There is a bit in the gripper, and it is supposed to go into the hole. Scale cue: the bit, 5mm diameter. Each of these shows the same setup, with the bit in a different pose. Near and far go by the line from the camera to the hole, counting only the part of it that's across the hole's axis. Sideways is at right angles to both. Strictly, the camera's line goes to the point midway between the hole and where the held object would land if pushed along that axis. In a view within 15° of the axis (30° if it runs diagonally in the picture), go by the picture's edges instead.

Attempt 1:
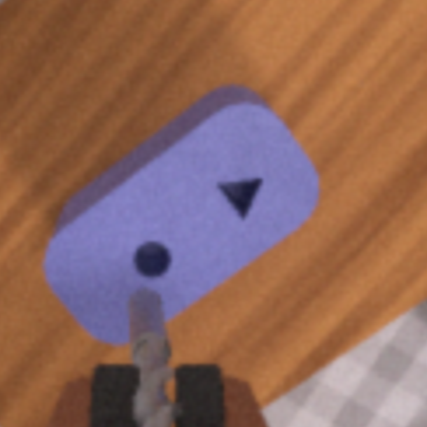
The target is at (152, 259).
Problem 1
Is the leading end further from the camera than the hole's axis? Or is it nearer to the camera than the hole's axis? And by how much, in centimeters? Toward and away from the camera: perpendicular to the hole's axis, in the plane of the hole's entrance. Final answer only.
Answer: 0.08 cm further
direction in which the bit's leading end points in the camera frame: [-0.04, -0.27, 0.96]

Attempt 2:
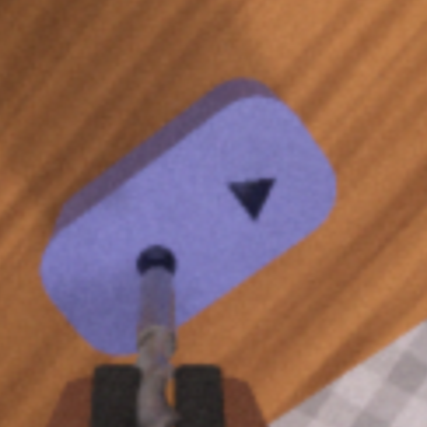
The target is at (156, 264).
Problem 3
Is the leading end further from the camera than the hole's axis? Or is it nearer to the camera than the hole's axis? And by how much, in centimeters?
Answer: 0.00 cm
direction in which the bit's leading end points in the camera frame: [0.00, -0.34, 0.94]

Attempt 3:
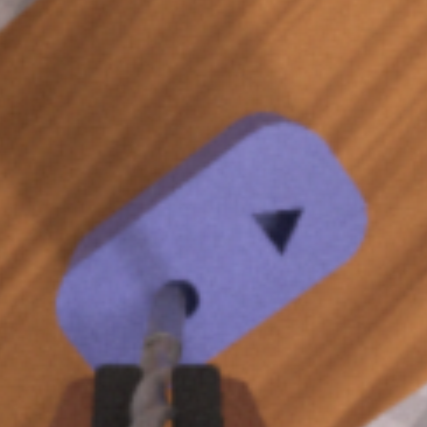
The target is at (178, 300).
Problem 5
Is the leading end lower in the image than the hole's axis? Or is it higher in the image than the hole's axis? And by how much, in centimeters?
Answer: 0.02 cm lower
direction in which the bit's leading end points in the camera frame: [0.05, -0.27, 0.96]

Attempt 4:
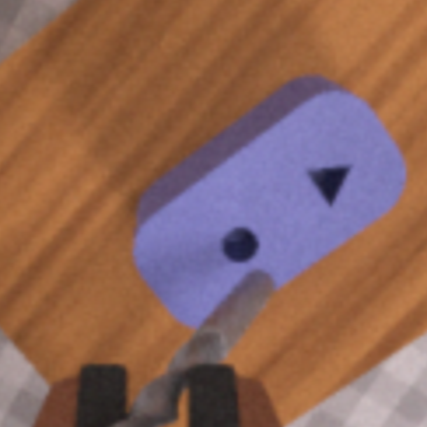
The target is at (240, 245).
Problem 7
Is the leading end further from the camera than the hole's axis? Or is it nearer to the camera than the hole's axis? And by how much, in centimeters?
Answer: 0.09 cm nearer
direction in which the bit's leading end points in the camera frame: [0.32, -0.33, 0.89]

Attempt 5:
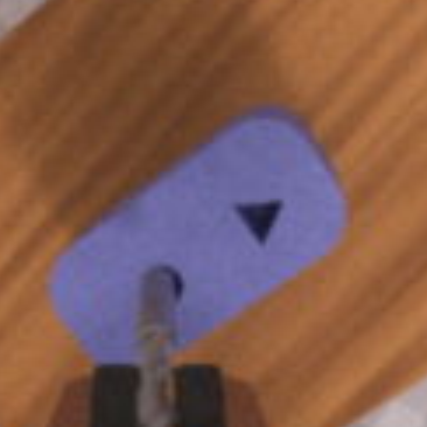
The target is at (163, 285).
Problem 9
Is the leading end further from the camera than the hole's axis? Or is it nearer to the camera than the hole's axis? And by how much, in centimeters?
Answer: 0.23 cm nearer
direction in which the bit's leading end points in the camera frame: [0.00, -0.34, 0.94]

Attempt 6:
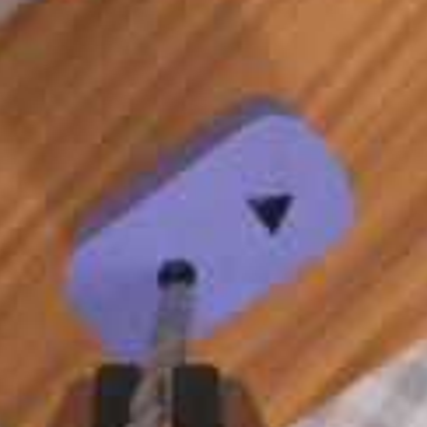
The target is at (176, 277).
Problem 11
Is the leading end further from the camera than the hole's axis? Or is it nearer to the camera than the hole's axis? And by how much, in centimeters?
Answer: 0.05 cm nearer
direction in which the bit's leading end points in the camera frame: [0.08, -0.28, 0.96]

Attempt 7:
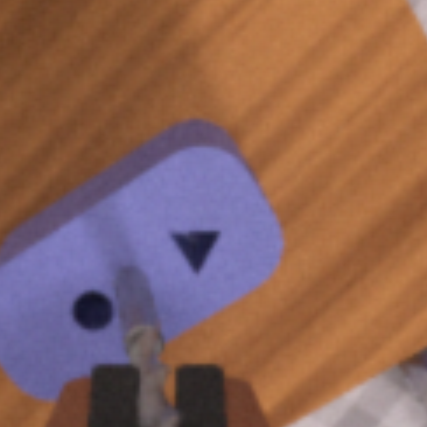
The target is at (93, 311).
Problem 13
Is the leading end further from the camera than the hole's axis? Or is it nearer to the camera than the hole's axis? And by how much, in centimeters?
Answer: 0.58 cm nearer
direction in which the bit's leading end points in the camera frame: [-0.09, -0.35, 0.93]

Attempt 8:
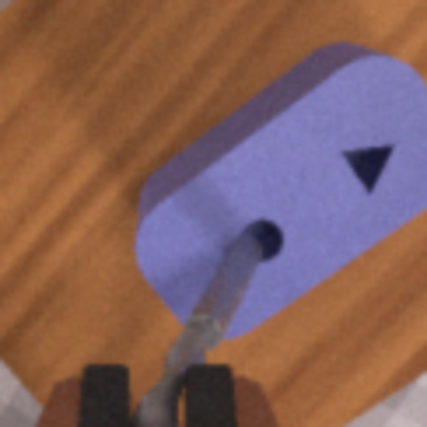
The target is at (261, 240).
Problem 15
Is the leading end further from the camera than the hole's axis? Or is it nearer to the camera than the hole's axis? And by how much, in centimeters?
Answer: 0.04 cm further
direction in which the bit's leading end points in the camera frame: [0.28, -0.46, 0.85]
